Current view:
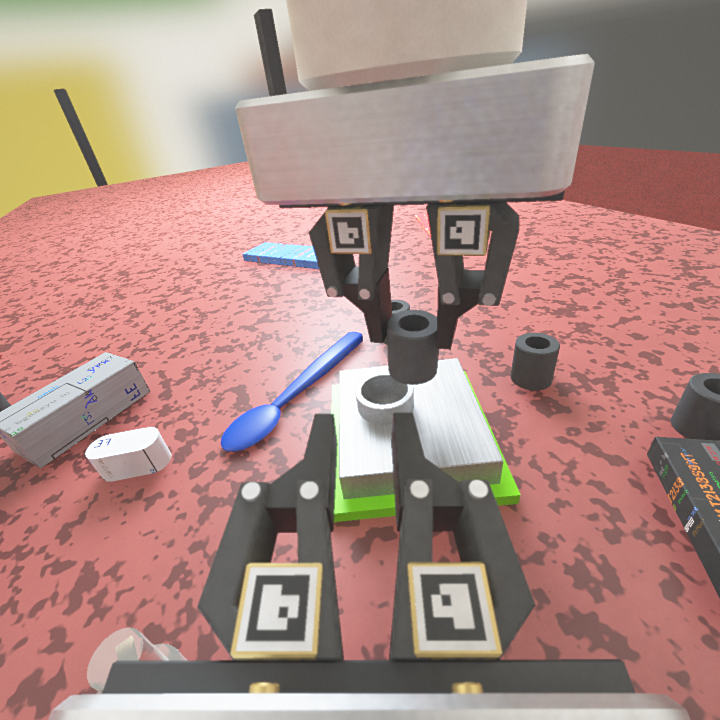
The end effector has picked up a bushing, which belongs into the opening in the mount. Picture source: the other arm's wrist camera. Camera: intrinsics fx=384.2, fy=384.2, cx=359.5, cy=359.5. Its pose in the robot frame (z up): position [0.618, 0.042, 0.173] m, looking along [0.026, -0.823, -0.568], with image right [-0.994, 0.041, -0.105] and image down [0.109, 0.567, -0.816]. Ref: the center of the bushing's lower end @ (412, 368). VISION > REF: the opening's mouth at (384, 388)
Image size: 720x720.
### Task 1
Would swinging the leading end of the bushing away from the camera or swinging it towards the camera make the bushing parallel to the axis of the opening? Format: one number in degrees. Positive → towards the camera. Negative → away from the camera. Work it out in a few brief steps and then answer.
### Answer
If it were straight, the bushing would be seen about 54° from end-on
It's seen about 50° from end-on
Its back end leans 54 - 50 = 4° towards the camera, so its leading end points away from the camera
Answer: 4
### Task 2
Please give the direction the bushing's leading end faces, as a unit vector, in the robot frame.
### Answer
[0.04, -0.07, -1.00]
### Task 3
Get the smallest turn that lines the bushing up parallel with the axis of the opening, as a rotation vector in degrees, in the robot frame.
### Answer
[4, 2, 0]
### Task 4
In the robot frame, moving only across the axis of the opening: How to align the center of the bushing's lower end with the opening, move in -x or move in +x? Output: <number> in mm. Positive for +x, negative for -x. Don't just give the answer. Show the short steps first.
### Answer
Move right ≈ -15.1 mm, along [-1.00, 0.09, 0.00]
Move away from the camera ≈ -0.1 mm, along [-0.09, -1.00, 0.00]
x: -15.1 × -1.0 + -0.1 × -0.09 = 15.1 mm
Answer: 15.1
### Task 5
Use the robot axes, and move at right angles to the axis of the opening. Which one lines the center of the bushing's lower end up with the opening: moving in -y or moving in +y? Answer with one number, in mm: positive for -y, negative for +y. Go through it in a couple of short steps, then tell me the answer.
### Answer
Move right ≈ -15.1 mm, along [-1.00, 0.09, 0.00]
Move away from the camera ≈ -0.1 mm, along [-0.09, -1.00, 0.00]
y: -15.1 × 0.09 + -0.1 × -1.0 = -1.3 mm
Answer: 1.3
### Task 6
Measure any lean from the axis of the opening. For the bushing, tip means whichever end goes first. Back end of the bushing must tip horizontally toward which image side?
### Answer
Left
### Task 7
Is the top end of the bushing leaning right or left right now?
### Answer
Right
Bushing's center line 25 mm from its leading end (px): (413, 326)
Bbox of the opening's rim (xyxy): [360, 374, 408, 404]
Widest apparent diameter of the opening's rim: 48 px
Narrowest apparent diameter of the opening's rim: 30 px
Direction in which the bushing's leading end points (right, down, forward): [0.07, 0.78, 0.62]
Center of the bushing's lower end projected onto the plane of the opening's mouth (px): (413, 387)
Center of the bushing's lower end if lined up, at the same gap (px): (382, 370)
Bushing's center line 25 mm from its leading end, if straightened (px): (411, 325)
